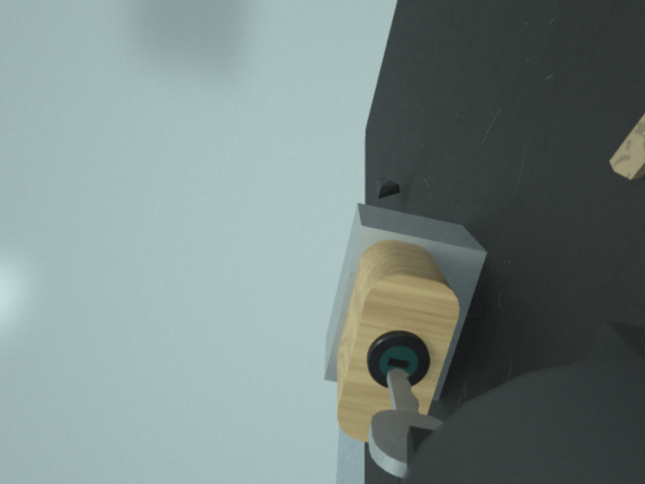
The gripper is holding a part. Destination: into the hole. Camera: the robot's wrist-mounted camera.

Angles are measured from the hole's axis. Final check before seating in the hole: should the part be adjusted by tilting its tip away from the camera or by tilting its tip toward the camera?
It should be adjusted by tilting its tip 6° toward the camera.
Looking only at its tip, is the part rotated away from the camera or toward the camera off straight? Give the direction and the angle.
Away from the camera, 6°
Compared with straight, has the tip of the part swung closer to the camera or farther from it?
farther
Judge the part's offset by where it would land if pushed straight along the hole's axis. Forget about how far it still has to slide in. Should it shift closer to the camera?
No
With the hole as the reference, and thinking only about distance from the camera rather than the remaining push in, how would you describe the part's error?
Closer to the camera than the target
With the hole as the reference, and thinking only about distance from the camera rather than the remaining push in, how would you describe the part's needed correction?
Further from the camera
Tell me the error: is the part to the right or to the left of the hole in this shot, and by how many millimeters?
To the left, 1.1 millimeters
